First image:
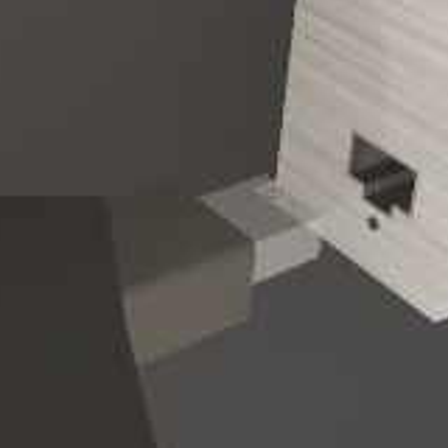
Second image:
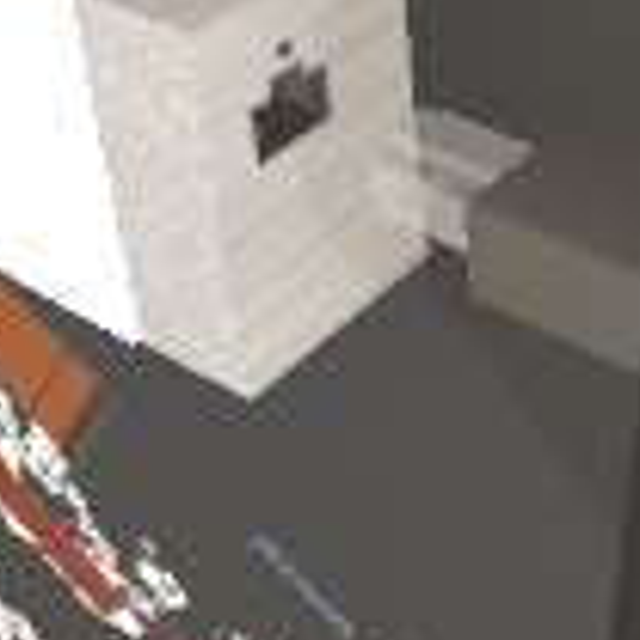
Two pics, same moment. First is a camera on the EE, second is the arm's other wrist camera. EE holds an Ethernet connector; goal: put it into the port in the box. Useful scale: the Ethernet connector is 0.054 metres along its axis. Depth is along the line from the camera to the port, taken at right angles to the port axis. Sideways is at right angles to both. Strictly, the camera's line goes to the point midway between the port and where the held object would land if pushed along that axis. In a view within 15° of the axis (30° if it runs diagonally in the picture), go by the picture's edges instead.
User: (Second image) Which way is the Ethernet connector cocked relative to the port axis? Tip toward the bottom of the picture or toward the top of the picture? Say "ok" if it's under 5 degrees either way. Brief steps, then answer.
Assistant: Tip at (407, 158)
20 mm back along its center line: (560, 225)
If it were straight, that would be at (564, 218)
The difference has a component of 7.4 px toward the bottom of the picture
At about 9.89 px/mm, that's 7.4 / 9.89 = 0.7 mm
Its back end leans asin(0.7 / 20) = 2° that way, so its tip points toward the top of the picture
Answer: ok

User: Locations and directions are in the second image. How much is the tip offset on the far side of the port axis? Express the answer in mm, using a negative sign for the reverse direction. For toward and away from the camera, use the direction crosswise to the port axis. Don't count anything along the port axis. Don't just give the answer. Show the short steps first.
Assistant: The second image: tip at (407, 158), port at (291, 114)
The first image: tip at (292, 214), port at (381, 173)
Let g be the gap along the axis, d the offset away from the second image's camera, and s the offset downward in the second image
s ≈ -0.1 mm
In the second image it looks 13.0 mm out along the axis: 0.8 g + 0.61 d = 13.0
In the first image it looks 1.0 mm across the axis (down is positive): -1.0 d - 0.08 s = 1.0
Solving: g = 17.0 mm, d = -1.0 mm
Answer: -1.0

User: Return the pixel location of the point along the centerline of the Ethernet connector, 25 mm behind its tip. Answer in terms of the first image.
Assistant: (147, 269)

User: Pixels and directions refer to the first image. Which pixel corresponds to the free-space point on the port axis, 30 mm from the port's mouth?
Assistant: (215, 234)

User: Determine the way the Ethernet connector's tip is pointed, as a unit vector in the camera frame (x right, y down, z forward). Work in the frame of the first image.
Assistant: [0.85, -0.19, 0.50]

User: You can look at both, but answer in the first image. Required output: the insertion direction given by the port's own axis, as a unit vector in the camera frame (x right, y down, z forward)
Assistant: [0.86, -0.20, 0.46]

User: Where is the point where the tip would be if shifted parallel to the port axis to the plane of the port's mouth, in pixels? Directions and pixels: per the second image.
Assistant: (287, 111)

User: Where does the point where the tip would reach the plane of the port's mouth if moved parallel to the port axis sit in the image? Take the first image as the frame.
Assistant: (384, 180)

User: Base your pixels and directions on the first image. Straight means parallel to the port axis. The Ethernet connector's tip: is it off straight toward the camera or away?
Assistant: Away, by 2°.

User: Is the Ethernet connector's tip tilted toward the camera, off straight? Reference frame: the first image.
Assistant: No.
